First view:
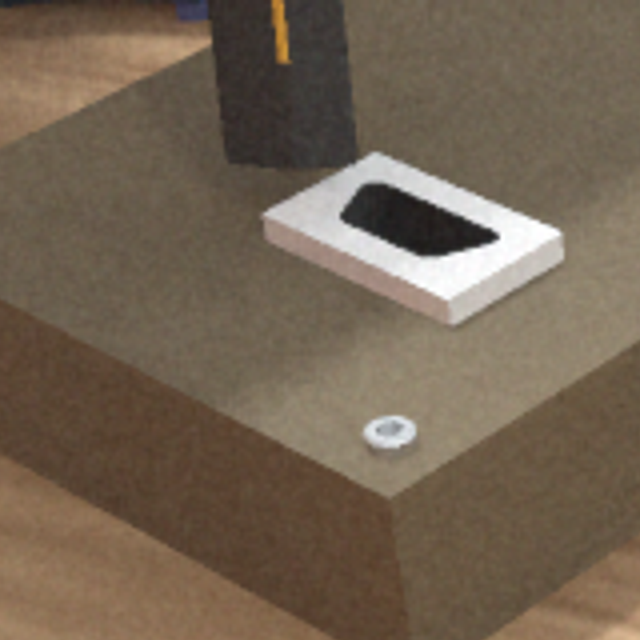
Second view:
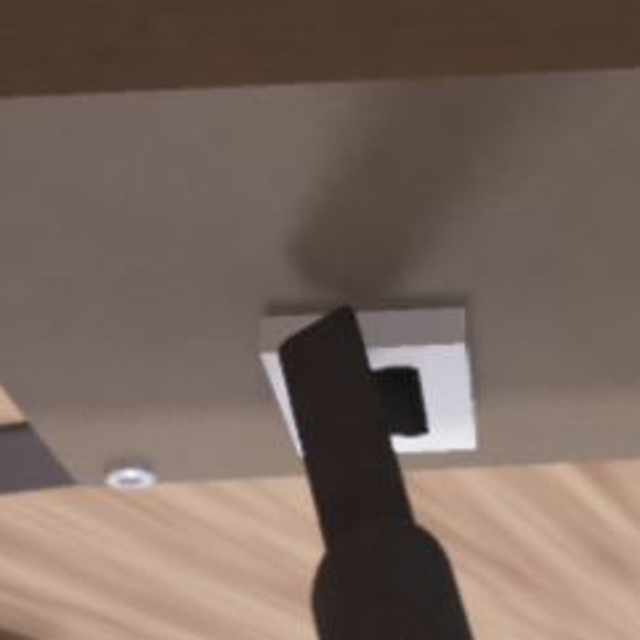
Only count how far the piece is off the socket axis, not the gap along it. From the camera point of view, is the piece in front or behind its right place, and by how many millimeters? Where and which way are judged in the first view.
Behind, 8.9 mm
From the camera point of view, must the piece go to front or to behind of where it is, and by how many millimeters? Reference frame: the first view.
To front, 8.9 mm
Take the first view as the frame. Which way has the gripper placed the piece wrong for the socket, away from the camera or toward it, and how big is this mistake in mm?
Away from the camera, 8.9 mm.
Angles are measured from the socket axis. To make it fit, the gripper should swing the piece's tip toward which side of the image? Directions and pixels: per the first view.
Right
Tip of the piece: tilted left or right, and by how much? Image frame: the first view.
Left by 3°
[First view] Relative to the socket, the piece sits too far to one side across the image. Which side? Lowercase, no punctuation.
left
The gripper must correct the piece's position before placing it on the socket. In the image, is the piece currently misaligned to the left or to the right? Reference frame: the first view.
To the left
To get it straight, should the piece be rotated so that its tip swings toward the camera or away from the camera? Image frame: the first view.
Away from the camera
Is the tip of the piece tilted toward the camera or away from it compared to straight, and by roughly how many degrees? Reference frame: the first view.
Toward the camera, 20°
